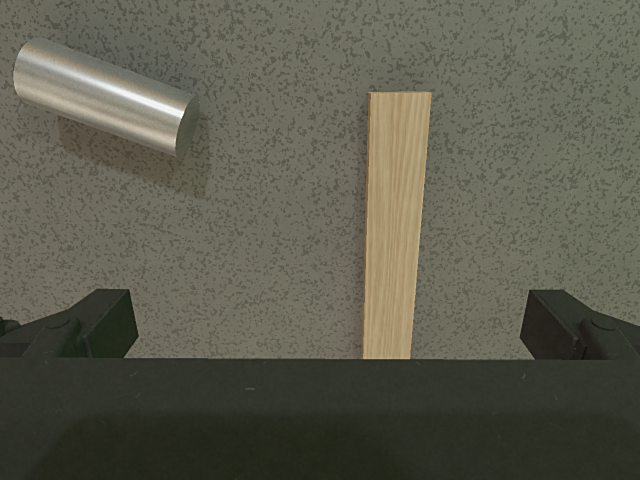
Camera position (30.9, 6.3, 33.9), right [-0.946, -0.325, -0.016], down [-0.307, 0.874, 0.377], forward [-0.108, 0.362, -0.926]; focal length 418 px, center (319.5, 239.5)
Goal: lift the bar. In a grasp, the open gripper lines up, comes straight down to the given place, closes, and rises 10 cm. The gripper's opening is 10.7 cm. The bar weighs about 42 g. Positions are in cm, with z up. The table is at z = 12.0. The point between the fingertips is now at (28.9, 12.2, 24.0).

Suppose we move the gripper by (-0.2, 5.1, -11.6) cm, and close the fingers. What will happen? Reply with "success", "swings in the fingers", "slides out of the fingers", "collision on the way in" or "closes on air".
collision on the way in

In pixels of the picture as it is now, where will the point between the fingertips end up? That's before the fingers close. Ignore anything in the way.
(300, 277)

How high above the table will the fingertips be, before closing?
0.4 cm

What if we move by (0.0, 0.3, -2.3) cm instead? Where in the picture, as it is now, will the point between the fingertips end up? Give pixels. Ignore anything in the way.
(324, 283)

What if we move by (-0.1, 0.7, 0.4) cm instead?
(323, 343)

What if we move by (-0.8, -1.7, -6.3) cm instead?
(360, 200)

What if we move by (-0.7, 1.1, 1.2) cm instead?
(338, 381)

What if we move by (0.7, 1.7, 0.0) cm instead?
(286, 353)

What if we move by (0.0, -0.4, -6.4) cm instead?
(330, 222)

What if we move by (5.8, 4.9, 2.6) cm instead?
(36, 462)

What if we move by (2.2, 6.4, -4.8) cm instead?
(229, 358)
